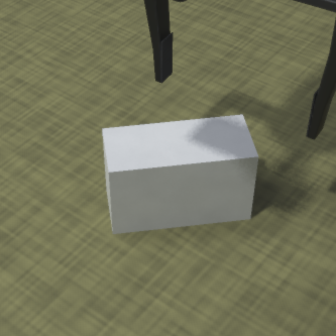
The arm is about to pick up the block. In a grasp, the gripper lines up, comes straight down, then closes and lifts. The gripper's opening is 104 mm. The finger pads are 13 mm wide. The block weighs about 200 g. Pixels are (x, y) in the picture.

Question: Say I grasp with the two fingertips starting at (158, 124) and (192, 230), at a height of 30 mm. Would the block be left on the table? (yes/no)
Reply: no
